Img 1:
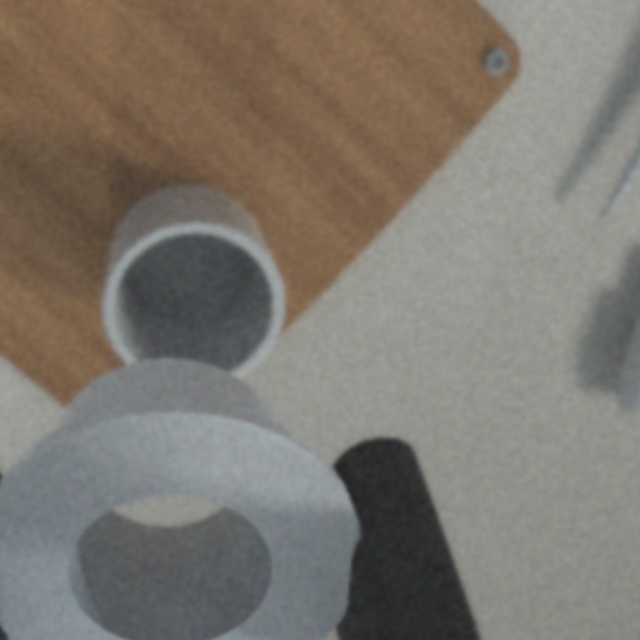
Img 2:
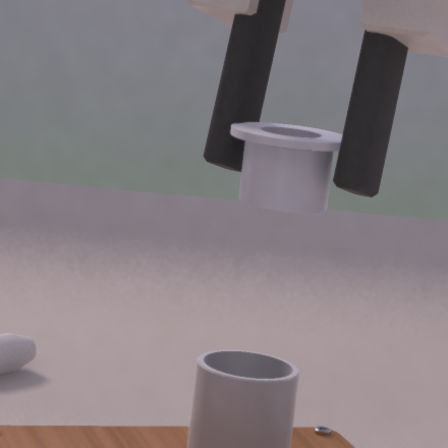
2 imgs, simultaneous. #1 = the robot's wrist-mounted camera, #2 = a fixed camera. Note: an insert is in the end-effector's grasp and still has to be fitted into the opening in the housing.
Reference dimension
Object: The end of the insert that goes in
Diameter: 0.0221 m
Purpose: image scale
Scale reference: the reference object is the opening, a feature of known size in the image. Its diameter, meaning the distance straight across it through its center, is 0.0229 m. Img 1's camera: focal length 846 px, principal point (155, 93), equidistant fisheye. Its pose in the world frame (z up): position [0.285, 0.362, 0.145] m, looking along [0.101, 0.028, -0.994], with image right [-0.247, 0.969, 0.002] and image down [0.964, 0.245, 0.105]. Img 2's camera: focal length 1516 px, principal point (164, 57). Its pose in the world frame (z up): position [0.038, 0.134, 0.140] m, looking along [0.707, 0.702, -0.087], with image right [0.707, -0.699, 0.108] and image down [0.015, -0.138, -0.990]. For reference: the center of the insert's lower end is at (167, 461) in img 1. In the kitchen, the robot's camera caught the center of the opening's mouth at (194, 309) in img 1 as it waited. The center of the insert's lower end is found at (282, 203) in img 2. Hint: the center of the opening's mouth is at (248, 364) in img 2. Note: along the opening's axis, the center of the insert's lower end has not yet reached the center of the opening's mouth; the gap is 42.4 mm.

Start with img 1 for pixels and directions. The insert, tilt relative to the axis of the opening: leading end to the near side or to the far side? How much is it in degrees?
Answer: 0°
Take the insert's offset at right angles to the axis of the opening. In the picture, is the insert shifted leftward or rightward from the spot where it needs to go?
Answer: It's shifted leftward.
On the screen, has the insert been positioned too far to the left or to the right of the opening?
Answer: It has been positioned too far to the left.
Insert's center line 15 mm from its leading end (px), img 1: (169, 553)
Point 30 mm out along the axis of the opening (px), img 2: (261, 248)
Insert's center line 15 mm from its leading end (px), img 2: (289, 144)
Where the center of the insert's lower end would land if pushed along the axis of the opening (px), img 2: (263, 368)
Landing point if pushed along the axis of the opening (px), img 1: (162, 308)
